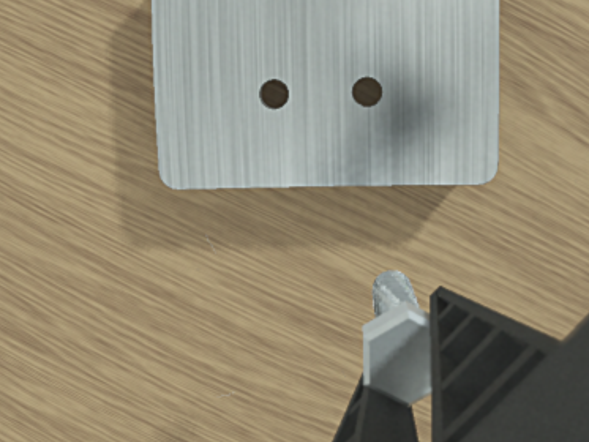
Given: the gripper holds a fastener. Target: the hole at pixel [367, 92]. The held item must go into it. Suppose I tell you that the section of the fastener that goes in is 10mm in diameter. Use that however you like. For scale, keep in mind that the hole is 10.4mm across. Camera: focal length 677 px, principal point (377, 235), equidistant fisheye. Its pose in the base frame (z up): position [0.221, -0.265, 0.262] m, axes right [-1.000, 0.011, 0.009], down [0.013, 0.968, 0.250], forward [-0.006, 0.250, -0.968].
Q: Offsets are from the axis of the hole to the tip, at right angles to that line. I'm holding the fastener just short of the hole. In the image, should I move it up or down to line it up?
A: up
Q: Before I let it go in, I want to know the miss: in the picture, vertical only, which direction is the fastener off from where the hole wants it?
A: Down
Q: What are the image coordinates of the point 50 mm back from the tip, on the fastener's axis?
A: (406, 353)
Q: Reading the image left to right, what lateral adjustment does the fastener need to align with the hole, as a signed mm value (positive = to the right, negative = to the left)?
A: -6.3 mm
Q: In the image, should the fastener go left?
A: Yes
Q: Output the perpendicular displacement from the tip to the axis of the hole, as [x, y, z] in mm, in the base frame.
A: [5.8, -45.8, 0.0]
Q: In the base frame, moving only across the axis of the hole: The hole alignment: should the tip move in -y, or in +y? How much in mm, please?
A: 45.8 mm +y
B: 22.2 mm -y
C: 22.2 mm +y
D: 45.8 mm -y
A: D
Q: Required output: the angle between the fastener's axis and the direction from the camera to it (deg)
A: 14°
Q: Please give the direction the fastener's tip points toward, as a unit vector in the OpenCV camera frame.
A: [-0.03, -0.15, 0.99]
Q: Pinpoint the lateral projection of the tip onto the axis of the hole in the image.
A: (365, 104)
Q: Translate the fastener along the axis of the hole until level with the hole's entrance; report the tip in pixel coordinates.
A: (385, 223)
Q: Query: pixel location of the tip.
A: (391, 288)
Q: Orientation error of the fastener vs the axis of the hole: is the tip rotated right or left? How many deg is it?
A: left, 1°
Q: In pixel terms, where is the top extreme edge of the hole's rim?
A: (367, 76)
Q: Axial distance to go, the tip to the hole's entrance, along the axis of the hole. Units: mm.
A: Unclear from nearly end-on: probably 56 to 80 mm. A look from the side would help.
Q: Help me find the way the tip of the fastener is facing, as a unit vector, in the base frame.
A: [0.03, 0.10, -0.99]
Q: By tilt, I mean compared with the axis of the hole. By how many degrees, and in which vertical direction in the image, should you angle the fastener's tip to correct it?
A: 6° up
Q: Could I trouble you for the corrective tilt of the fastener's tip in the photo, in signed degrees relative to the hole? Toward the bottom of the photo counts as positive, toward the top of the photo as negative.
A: -6°
